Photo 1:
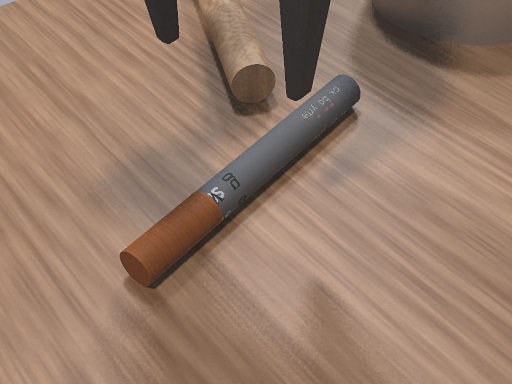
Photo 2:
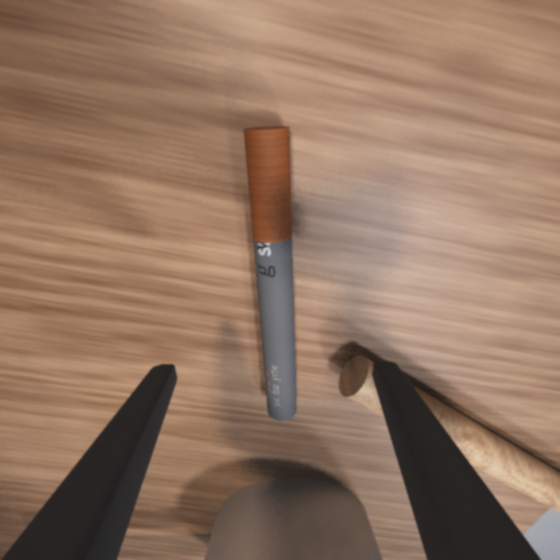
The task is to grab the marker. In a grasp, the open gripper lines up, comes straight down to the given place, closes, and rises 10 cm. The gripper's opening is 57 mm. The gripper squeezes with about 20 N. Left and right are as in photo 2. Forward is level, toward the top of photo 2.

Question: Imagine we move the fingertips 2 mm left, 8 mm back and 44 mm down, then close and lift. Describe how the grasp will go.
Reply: The fingers miss it, and close on air.

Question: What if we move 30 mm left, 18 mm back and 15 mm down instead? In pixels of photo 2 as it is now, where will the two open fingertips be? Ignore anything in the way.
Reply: [112, 379] and [271, 377]

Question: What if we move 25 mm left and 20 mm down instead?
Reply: [121, 329] and [286, 326]

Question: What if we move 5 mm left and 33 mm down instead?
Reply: [187, 309] and [337, 306]

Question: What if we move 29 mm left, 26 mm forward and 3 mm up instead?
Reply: [38, 299] and [269, 295]
